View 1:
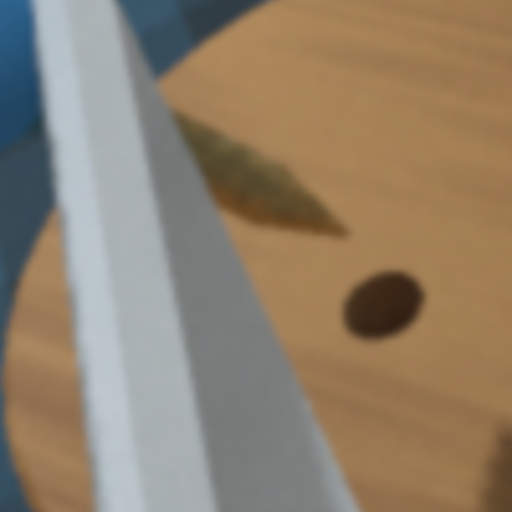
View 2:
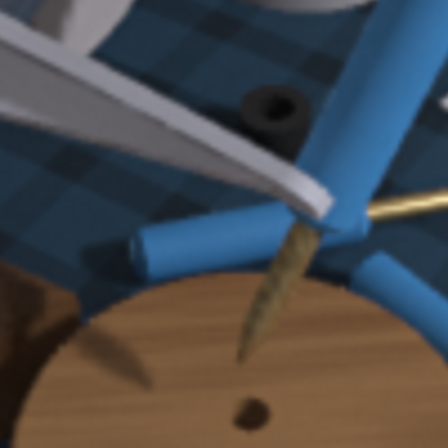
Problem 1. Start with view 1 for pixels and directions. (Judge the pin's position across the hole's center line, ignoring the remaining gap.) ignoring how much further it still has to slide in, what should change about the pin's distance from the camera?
make it farther
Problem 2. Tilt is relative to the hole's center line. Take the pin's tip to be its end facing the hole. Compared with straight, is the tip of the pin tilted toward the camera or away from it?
The tip is tilted 10.1° toward the camera.
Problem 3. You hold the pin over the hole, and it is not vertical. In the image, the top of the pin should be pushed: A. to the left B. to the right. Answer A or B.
B
